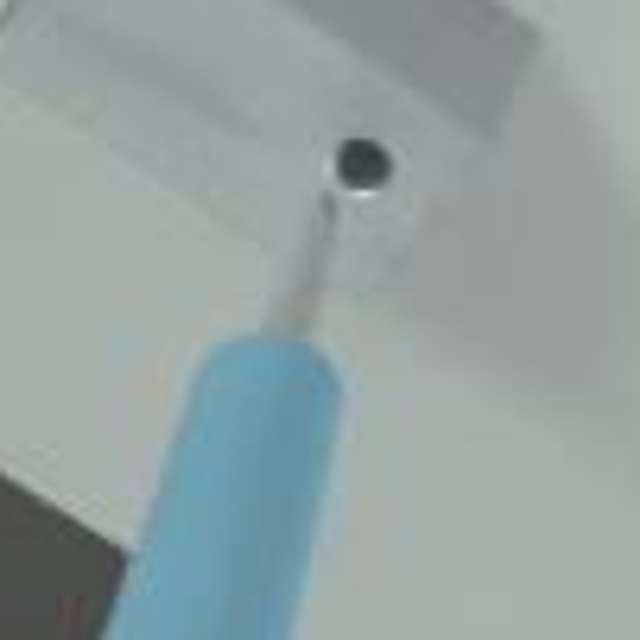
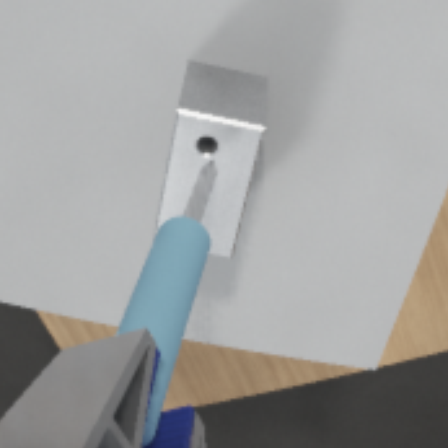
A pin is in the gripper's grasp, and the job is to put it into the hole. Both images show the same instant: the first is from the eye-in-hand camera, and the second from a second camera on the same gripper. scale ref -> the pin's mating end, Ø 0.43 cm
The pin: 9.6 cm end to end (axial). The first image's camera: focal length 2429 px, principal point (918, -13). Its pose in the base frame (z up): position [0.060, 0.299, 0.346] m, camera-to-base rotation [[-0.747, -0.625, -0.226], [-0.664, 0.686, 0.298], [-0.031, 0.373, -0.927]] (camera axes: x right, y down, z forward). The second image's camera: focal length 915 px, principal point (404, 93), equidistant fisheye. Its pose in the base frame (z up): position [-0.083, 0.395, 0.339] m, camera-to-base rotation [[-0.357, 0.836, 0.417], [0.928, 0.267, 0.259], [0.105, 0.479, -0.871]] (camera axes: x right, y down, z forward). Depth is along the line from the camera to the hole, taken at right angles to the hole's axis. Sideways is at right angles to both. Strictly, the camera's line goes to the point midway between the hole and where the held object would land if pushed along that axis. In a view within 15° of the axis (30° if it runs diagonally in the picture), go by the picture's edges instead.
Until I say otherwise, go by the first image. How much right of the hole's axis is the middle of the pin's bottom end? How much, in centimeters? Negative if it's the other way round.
-0.16
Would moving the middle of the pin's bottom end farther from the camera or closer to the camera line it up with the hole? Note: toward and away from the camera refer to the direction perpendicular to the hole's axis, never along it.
Closer
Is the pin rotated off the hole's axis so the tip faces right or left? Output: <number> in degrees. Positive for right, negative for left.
-6
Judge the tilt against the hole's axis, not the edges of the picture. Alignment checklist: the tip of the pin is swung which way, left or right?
left
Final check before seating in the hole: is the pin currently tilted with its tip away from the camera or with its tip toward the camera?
It is tilted with its tip 6° away from the camera.
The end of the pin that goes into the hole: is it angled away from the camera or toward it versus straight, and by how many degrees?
Away from the camera, 6°
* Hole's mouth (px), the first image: (360, 166)
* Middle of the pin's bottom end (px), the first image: (325, 191)
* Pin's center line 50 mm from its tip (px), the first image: (243, 485)
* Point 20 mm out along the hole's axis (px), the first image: (302, 272)
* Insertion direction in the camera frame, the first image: [0.03, -0.37, 0.93]
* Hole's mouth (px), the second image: (207, 146)
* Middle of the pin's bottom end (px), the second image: (213, 160)
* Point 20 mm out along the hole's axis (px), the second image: (200, 193)
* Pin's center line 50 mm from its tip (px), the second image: (172, 272)
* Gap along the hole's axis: 0.35 cm
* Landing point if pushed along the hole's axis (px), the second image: (214, 152)
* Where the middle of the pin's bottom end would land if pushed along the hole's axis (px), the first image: (335, 174)
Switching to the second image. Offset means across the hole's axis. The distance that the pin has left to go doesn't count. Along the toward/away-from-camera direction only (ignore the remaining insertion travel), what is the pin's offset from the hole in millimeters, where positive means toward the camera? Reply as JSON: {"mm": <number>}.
{"mm": -1.5}
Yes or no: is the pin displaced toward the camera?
No
